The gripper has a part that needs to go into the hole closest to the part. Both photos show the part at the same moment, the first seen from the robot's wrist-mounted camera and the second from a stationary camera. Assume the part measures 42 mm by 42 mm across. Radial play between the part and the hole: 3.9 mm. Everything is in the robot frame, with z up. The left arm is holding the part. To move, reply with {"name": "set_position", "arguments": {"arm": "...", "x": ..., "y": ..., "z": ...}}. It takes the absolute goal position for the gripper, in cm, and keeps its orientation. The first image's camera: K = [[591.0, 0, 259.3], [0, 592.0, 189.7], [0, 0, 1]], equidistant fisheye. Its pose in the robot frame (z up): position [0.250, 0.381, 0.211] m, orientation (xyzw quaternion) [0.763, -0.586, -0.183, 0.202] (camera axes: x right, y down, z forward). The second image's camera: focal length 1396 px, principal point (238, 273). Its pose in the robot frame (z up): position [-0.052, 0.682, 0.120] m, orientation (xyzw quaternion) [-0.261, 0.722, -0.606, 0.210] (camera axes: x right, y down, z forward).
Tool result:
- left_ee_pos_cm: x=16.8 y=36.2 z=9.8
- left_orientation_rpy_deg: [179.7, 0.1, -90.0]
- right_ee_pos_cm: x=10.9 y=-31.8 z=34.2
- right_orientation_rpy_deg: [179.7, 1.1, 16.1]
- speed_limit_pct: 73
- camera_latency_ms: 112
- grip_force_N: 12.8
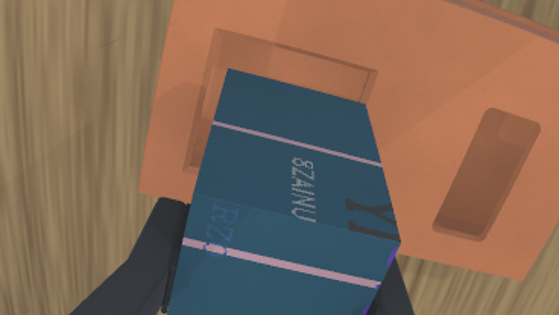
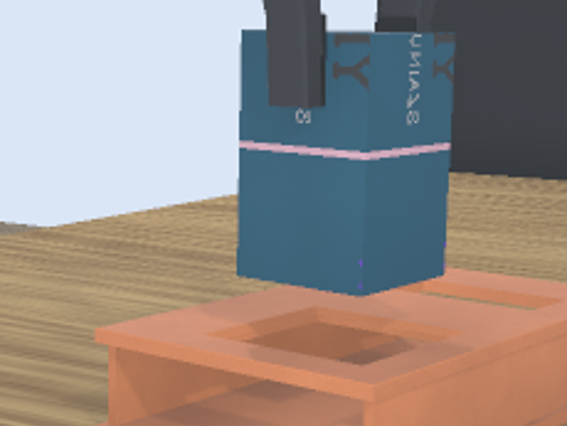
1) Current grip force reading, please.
12.8 N
